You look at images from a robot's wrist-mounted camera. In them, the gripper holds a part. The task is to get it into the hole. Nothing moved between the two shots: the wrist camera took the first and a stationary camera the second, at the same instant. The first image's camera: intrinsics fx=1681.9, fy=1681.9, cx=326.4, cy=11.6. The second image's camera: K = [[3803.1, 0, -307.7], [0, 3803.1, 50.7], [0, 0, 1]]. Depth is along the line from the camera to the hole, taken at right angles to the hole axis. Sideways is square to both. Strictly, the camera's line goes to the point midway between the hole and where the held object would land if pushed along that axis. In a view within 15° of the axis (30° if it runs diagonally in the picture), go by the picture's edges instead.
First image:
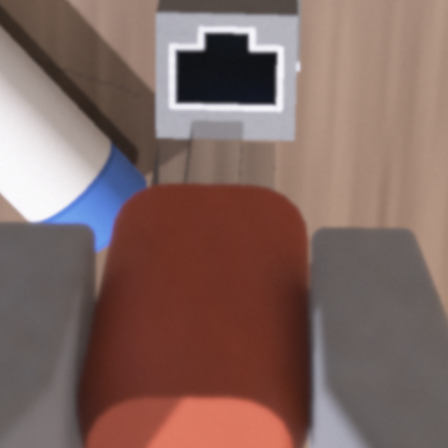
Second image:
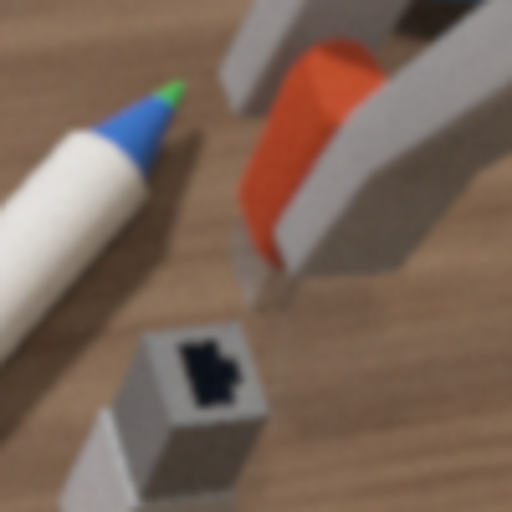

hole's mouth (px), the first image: (226, 77)
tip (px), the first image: (217, 170)
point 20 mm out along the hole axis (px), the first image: (219, 150)
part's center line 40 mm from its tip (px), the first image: (196, 391)
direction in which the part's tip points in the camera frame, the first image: [-0.02, -0.34, 0.94]
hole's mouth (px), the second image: (206, 373)
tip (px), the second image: (258, 277)
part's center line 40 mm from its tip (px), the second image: (333, 121)
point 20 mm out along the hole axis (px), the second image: (239, 303)
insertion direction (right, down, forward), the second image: [-0.14, 0.58, 0.80]
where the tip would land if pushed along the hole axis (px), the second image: (212, 373)
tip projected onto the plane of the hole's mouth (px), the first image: (226, 69)
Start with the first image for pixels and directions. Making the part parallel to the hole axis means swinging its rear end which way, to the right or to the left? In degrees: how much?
0.0°
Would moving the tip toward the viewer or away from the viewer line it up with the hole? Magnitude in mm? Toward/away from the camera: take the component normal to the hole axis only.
away, 1.0 mm
